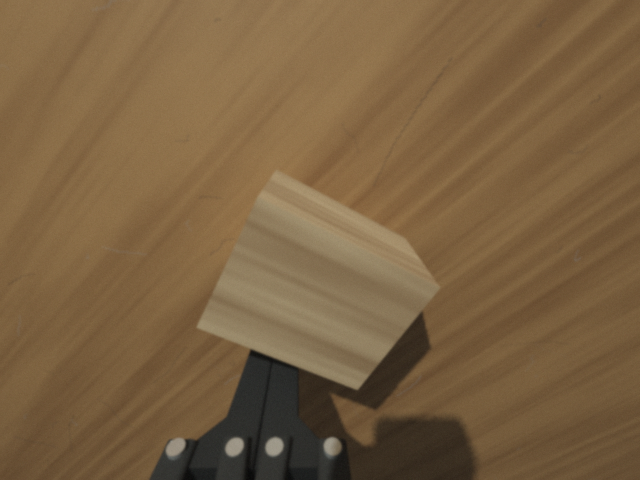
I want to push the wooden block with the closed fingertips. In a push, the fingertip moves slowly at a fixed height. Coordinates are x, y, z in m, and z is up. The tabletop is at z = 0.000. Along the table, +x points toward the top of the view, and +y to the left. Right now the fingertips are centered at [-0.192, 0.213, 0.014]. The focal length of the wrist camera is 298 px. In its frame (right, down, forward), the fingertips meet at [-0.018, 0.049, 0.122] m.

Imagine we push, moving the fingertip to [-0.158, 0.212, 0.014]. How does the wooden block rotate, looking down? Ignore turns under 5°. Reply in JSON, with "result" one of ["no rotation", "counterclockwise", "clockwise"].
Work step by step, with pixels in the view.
The push goes from [276, 359] to [275, 288].
In the view, it goes mostly up.
The center of mass is at [315, 275]. Projected to the push's height, it's at [315, 269].
The push's line passes left of the center of mass.
Pushing up, left of the center of mass, turns it clockwise.
Answer: {"result": "clockwise"}

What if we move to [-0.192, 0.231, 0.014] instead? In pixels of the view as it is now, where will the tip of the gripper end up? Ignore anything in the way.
[232, 359]

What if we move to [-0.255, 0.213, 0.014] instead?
[284, 456]
